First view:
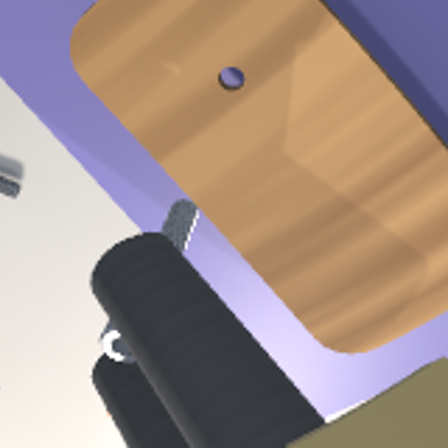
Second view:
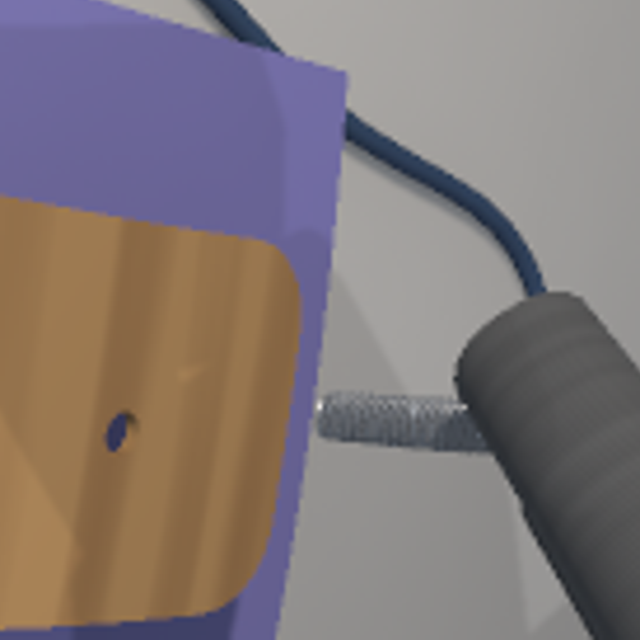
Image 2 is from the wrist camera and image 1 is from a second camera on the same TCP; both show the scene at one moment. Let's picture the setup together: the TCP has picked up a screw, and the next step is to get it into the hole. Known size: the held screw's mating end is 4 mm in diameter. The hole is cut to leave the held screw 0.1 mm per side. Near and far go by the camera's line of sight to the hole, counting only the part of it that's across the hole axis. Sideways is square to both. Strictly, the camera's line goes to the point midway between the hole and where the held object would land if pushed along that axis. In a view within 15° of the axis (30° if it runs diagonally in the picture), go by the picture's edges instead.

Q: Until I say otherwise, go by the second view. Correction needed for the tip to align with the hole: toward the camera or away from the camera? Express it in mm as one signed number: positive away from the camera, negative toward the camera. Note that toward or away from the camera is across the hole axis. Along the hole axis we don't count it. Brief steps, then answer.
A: The second view: tip at (330, 415), hole at (122, 433)
The first view: tip at (184, 210), hole at (231, 78)
Let g be the gap along the axis, d the offset away from the second view's camera, and s the offset downward in the second view
s ≈ -3.6 mm
In the second view it looks 15.5 mm out along the axis: 0.72 g + 0.69 d + 0.01 s = 15.5
In the first view it looks 17.8 mm out along the axis: 0.52 g - 0.46 d - 0.72 s = 17.8
Solving: g = 25.6 mm, d = -4.2 mm
So: 4.2

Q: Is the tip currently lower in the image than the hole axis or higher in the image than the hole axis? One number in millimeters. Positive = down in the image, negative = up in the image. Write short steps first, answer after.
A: Tip at (330, 415), hole at (122, 433)
Gap along the axis ≈ 25.6 mm
Pushed straight in, it lands at (98, 390)
Its miss has a component of 39.1 px up in the image
Scale that way ≈ 10.76 px/mm
Offset = 39.1 / 10.76 = 3.6 mm
So: -3.6

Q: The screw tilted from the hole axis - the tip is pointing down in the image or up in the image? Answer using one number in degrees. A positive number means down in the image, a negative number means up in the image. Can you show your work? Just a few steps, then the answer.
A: Tip at (330, 415)
10 mm back along its center line: (435, 424)
If it were straight, that would be at (439, 422)
The difference has a component of 2.4 px down in the image
At about 13.48 px/mm, that's 2.4 / 13.48 = 0.2 mm
Its back end leans asin(0.2 / 10) = 1° that way, so its tip points up in the image
So: -1
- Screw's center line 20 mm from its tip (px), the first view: (139, 316)
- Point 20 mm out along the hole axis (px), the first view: (199, 152)
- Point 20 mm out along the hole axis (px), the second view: (297, 457)
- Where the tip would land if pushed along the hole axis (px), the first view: (228, 110)

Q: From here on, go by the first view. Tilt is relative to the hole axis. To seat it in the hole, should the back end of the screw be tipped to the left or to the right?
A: left

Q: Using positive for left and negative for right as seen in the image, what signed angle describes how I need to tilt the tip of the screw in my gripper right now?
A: -3°
